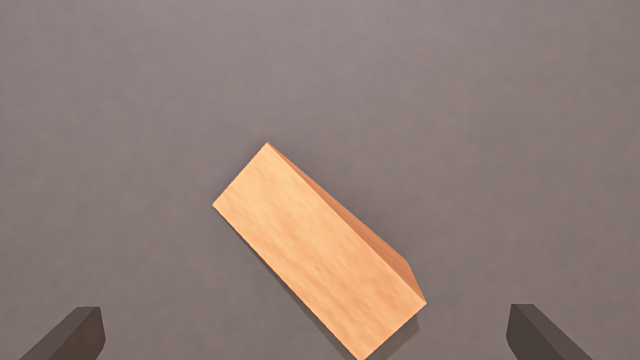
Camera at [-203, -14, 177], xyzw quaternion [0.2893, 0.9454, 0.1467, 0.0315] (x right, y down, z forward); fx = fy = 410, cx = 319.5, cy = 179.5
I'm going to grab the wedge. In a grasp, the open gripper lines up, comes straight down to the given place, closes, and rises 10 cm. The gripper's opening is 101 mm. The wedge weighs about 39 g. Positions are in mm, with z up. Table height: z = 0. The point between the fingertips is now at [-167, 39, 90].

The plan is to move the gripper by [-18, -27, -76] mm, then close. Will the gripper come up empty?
Yes
